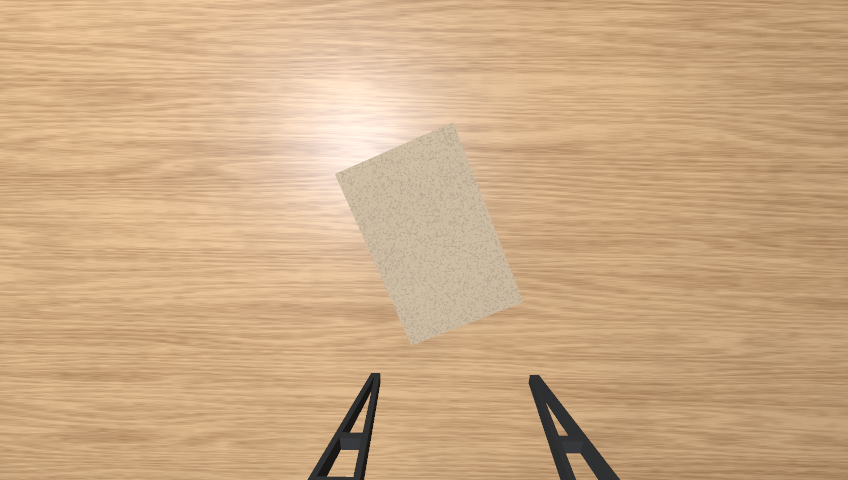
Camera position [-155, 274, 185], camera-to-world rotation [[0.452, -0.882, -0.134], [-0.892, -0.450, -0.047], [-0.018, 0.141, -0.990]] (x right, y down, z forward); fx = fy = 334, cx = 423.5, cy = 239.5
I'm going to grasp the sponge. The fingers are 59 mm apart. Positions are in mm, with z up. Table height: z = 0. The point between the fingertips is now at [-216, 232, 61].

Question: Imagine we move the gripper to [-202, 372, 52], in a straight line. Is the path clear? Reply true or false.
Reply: true

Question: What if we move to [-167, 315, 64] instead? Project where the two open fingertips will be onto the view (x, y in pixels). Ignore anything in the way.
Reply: [231, 169] and [395, 169]

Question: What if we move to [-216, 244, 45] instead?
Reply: [361, 346] and [494, 347]

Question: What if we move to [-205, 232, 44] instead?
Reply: [396, 335] and [529, 337]

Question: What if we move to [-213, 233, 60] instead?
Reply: [381, 367] and [529, 369]
